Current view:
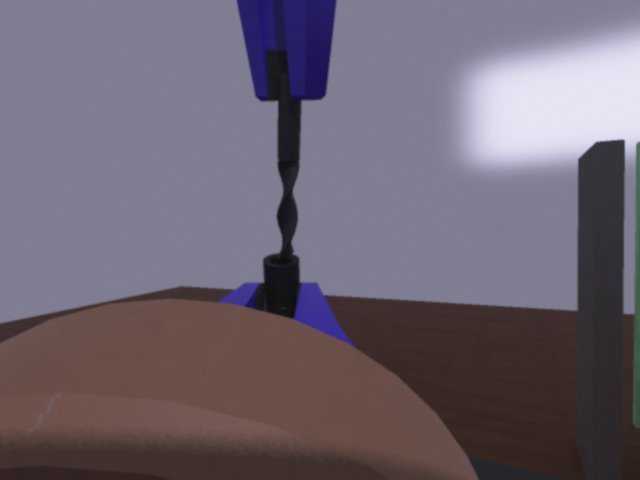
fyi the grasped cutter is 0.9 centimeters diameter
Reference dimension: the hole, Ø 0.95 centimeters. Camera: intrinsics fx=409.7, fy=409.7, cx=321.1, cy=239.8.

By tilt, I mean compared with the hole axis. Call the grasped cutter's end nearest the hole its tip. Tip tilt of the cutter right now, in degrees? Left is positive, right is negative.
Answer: +3°
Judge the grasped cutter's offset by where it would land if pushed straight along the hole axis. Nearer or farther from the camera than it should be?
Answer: farther
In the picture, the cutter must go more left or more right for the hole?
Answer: More left
